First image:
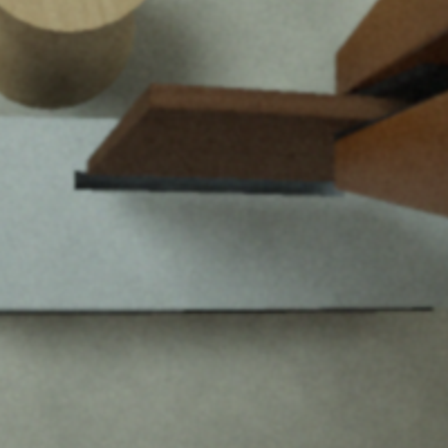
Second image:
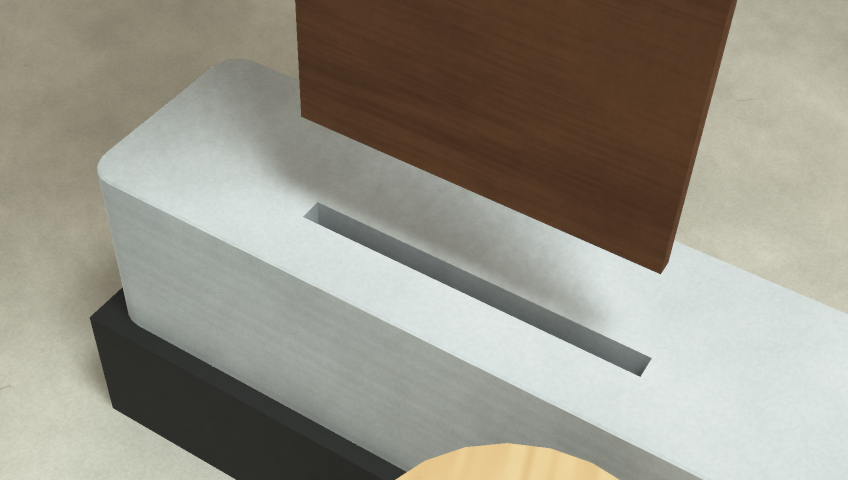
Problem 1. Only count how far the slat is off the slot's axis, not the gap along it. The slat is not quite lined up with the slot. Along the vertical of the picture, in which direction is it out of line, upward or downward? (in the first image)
Upward
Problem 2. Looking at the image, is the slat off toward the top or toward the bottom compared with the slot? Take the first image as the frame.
It's off toward the top of the image.
